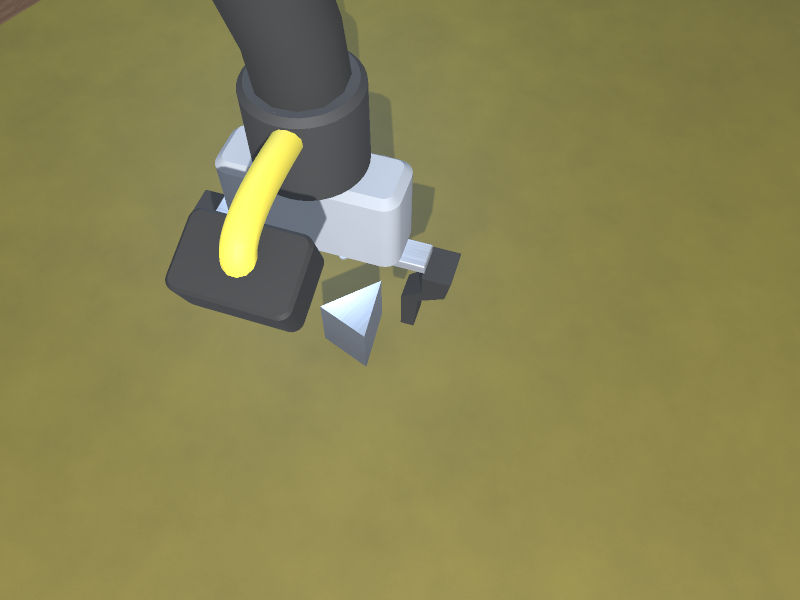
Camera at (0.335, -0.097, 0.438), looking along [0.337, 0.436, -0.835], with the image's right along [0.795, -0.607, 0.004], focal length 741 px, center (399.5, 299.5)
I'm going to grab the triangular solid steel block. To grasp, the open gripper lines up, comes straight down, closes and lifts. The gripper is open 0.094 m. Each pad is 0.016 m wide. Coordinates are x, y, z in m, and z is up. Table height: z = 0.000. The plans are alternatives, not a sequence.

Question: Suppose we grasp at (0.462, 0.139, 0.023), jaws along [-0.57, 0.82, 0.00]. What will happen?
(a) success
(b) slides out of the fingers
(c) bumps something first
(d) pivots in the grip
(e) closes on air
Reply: a

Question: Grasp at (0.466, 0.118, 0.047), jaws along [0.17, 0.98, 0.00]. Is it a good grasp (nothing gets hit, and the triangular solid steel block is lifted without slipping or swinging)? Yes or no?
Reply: No

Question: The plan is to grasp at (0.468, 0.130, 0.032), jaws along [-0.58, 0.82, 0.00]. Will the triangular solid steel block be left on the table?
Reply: No

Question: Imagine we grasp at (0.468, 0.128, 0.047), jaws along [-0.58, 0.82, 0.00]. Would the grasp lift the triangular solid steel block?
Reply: No.

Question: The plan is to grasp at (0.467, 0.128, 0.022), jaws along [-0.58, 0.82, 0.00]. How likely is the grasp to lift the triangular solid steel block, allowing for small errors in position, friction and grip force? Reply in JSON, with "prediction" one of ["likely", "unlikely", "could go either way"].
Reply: {"prediction": "likely"}

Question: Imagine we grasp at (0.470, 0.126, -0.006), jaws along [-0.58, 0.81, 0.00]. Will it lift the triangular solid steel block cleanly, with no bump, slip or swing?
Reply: No

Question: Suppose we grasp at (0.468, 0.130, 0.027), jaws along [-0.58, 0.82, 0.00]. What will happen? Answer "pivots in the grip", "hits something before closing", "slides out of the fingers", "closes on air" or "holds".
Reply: holds

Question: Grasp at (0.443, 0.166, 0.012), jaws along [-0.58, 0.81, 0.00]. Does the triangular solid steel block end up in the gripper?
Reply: No.

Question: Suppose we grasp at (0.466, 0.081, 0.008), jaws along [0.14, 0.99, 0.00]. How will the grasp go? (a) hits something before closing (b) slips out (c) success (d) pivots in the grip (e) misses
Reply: a
